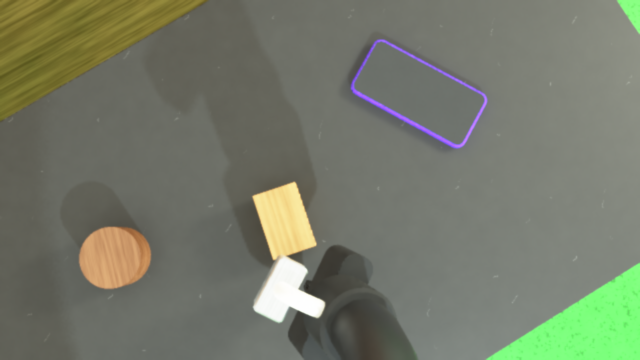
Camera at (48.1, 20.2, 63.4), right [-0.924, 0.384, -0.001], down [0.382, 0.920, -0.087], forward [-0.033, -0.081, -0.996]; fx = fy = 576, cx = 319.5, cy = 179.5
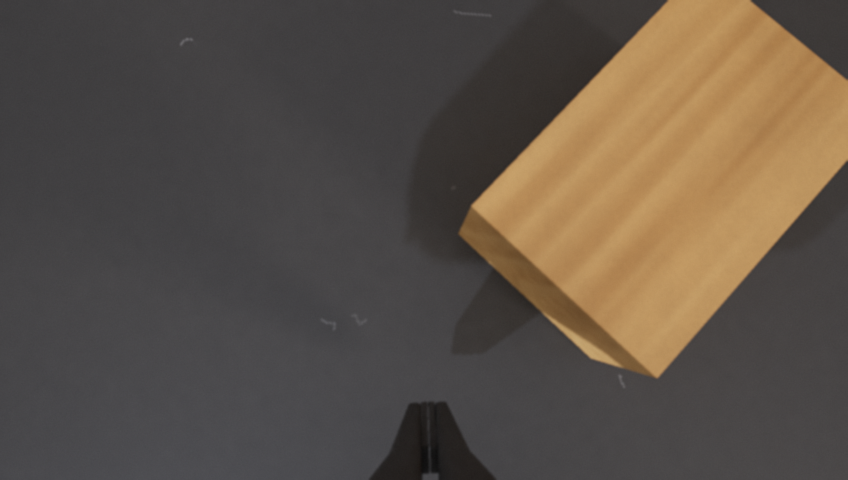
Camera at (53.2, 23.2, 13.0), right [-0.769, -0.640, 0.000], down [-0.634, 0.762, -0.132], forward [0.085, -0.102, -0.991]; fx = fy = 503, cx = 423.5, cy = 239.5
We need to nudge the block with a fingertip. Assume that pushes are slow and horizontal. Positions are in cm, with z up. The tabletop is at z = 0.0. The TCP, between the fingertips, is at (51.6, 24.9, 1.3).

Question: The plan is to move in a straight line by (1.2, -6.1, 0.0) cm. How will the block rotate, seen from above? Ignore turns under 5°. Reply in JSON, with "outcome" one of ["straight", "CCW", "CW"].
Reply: {"outcome": "CW"}

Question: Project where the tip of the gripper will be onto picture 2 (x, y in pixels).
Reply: (549, 176)

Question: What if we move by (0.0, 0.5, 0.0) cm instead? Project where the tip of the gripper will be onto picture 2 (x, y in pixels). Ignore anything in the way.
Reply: (413, 431)
